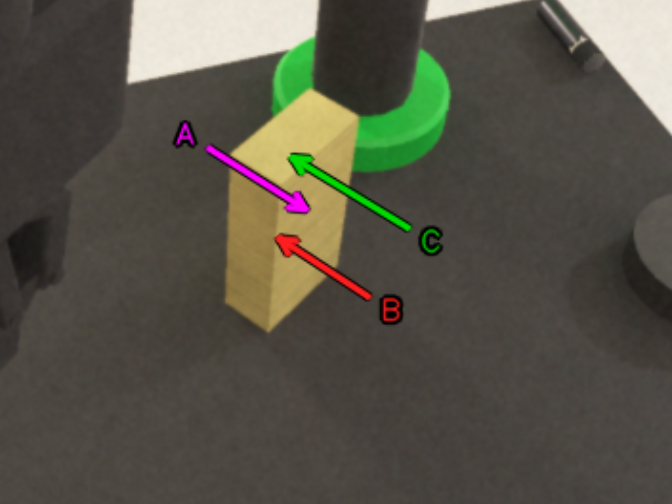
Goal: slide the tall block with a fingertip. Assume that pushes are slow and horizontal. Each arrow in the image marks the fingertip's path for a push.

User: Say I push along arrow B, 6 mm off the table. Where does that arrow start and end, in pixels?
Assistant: From (368, 296) to (279, 238)

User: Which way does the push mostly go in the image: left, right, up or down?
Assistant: left

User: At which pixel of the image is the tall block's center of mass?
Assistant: (288, 214)

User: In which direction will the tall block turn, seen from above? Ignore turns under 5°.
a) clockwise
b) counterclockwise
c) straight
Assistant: b
